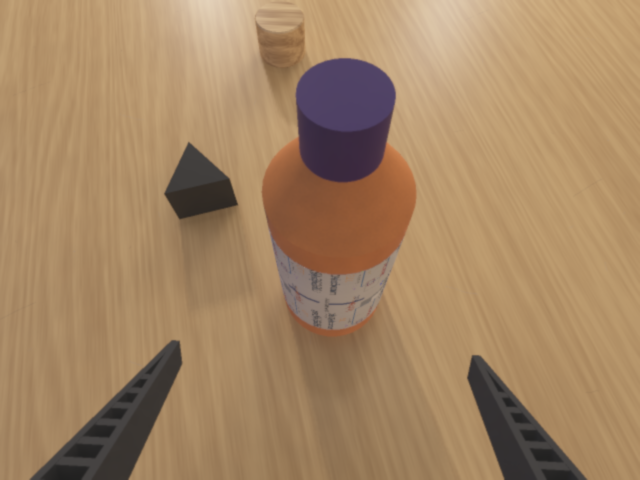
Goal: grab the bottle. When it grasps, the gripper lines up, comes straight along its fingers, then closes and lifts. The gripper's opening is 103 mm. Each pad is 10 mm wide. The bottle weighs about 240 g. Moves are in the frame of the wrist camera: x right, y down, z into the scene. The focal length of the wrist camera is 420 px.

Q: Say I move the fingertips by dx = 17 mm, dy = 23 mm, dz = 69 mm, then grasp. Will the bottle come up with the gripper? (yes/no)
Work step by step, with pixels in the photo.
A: Open fingertips: [256, 362] and [454, 371]
Their height above the table: 16 mm
Way in: clear.
Between the pads: nothing. They close 22 mm short of it.
Answer: no
